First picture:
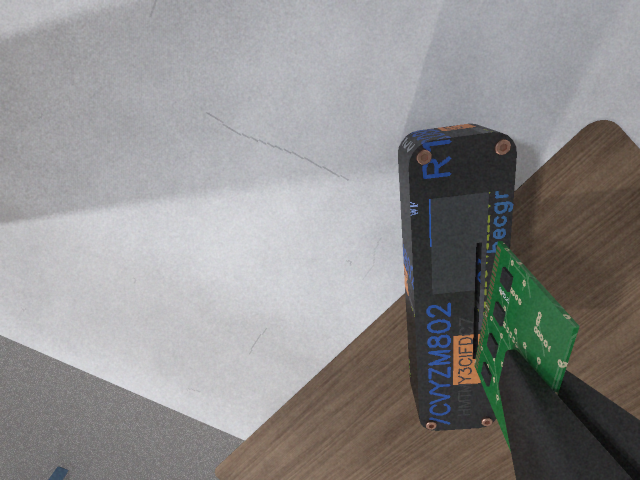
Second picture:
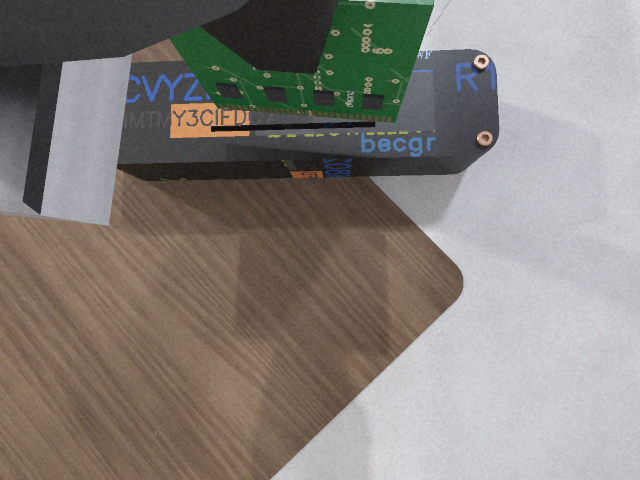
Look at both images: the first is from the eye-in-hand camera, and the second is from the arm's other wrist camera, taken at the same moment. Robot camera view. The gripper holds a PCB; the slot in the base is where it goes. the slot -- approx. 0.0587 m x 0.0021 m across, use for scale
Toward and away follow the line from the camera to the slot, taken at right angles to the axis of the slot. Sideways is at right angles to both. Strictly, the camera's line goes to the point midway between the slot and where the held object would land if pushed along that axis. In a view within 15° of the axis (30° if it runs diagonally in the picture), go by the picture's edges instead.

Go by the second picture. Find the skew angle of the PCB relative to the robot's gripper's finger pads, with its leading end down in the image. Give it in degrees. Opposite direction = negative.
4
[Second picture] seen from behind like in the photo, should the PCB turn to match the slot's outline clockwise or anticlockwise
anticlockwise
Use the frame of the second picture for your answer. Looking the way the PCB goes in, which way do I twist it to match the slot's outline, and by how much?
Counterclockwise, 7°
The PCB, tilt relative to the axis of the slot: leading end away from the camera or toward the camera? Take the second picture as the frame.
toward
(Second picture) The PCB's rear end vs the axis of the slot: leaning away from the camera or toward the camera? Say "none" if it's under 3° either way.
none
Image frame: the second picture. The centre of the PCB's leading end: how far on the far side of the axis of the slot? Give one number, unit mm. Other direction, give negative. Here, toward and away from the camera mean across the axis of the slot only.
-2
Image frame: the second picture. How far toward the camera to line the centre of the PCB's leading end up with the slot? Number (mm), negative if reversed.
-2
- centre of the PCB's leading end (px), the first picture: (487, 308)
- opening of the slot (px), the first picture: (476, 305)
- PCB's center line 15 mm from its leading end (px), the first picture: (501, 332)
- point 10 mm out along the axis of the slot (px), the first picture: (485, 319)
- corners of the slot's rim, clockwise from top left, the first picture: (476, 243), (481, 243), (477, 357), (472, 358)
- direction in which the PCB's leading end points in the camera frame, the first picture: [0.08, -0.41, 0.91]
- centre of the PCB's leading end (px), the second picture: (305, 113)
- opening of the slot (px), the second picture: (292, 126)
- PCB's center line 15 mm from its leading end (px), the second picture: (300, 89)
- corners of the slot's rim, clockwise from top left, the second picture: (212, 126), (374, 121), (374, 127), (212, 131)
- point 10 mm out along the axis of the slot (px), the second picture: (288, 114)
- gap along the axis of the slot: 11 mm
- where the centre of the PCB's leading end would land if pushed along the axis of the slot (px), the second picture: (308, 126)
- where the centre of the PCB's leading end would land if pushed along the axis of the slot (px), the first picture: (477, 293)
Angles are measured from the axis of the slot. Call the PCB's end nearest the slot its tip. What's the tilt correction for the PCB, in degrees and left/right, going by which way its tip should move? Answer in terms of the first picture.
2° left
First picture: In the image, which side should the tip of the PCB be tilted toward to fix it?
Left
